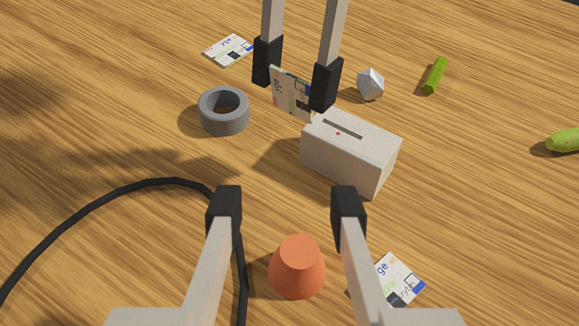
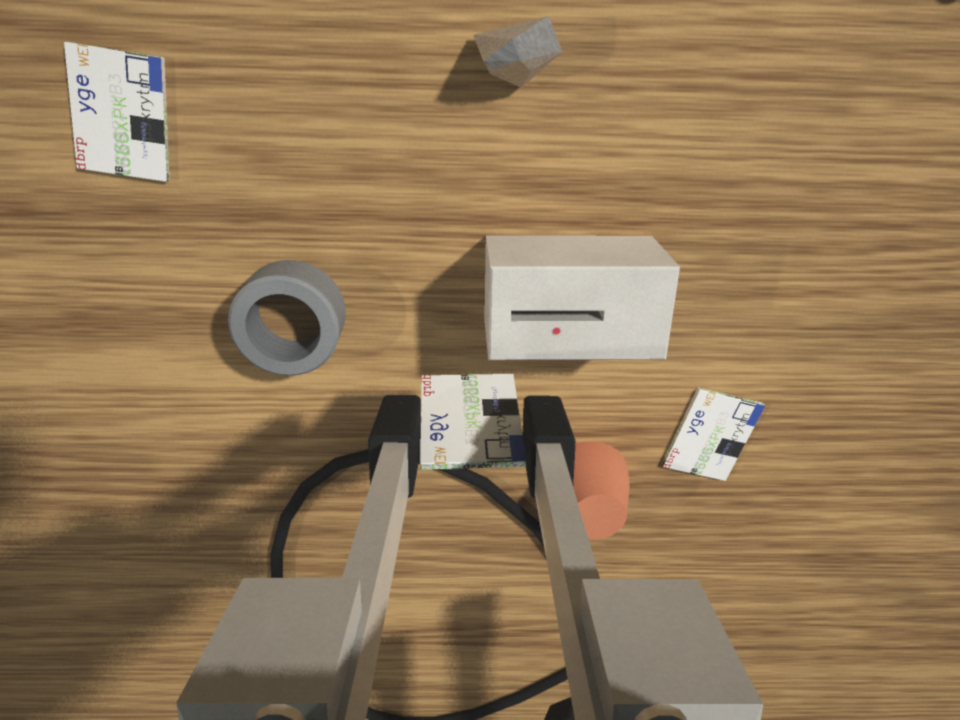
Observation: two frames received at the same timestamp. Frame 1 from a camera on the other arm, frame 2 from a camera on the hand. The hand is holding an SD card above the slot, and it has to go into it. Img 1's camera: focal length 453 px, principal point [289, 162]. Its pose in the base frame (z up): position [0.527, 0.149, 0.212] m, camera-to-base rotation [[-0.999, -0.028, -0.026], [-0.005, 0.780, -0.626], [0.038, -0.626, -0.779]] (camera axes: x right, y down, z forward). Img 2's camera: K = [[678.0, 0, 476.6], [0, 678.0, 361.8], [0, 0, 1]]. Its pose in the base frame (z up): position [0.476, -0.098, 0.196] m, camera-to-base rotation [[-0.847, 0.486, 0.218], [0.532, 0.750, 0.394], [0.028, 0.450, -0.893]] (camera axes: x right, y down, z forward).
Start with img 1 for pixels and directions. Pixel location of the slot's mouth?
[341, 128]

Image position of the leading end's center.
[292, 113]

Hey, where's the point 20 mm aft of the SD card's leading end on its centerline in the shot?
[291, 90]

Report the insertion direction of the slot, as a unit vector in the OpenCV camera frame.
[-0.04, 0.63, 0.78]

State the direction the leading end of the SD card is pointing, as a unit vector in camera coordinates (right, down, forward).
[0.04, 0.48, 0.87]

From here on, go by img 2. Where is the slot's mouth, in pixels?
[557, 315]

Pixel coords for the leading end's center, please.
[467, 377]

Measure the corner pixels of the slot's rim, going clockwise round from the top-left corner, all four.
[511, 310], [604, 310], [603, 321], [510, 321]

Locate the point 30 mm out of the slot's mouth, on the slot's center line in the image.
[575, 366]

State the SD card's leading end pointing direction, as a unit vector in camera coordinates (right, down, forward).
[-0.05, -0.61, 0.79]

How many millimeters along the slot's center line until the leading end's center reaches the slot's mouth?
9.1 mm

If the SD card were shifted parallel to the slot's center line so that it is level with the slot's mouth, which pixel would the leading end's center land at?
[467, 361]

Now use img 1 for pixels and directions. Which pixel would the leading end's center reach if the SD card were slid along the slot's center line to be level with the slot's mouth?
[292, 125]

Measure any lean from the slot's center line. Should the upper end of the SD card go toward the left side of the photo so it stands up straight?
No

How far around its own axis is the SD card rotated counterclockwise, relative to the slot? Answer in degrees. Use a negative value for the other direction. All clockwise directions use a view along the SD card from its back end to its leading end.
0

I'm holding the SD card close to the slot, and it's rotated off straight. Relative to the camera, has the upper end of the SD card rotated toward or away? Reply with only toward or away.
toward

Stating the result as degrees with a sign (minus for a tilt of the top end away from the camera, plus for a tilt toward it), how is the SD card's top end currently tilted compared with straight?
+10°

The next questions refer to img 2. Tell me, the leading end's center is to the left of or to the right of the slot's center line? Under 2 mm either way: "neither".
Left

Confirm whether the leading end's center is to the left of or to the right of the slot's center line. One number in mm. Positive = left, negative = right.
26.3
